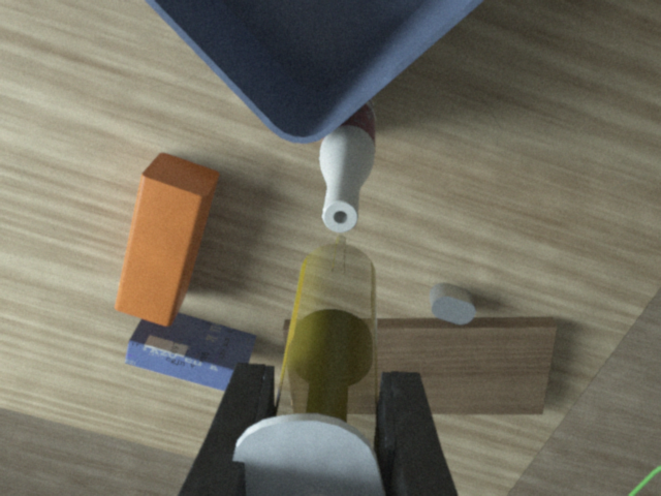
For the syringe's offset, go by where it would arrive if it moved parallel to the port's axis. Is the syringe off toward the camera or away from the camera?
away from the camera
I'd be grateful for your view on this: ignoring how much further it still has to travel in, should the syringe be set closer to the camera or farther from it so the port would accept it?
closer
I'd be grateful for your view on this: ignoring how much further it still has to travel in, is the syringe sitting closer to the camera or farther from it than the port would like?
farther
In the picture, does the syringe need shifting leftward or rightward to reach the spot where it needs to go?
It needs shifting leftward.
